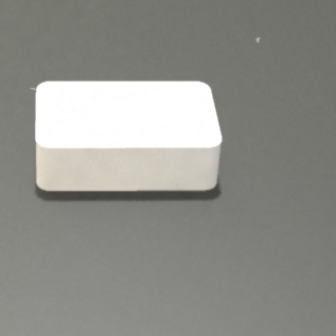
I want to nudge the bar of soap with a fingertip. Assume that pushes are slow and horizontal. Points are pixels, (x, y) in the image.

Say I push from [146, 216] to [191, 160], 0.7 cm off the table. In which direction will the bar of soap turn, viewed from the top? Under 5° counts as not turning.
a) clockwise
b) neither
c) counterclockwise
c
